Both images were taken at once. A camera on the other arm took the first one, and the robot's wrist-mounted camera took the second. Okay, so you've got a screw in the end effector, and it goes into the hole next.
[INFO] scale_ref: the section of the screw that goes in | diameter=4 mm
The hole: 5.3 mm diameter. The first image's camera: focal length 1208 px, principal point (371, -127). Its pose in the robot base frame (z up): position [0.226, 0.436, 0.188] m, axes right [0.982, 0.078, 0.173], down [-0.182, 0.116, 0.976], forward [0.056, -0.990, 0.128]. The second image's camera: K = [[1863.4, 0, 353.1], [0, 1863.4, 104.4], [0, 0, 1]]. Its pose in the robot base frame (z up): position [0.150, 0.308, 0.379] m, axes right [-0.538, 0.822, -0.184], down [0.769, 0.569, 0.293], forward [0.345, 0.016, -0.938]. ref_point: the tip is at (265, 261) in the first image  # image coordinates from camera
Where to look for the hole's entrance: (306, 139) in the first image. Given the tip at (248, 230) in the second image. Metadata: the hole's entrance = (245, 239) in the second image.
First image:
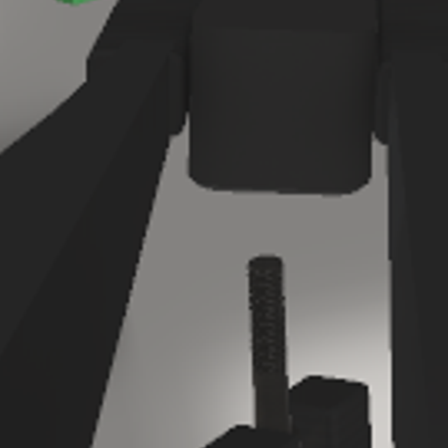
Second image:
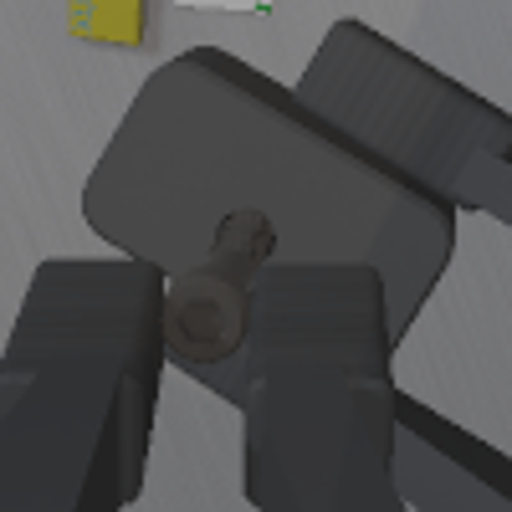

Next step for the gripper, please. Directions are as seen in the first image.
Swing the screw's back end 4.3° to the left, pivoting on its tip. Move the screw 4.0 mm to the right. Then slide it straight in.
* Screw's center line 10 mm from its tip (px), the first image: (269, 349)
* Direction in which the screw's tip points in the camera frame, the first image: [-0.03, -1.00, -0.09]
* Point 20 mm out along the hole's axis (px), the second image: (214, 289)
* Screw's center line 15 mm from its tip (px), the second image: (220, 285)
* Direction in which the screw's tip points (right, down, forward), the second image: [0.08, -0.20, 0.98]
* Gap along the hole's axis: 14.1 mm
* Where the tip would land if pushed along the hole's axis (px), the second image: (267, 200)
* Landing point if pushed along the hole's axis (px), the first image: (269, 137)
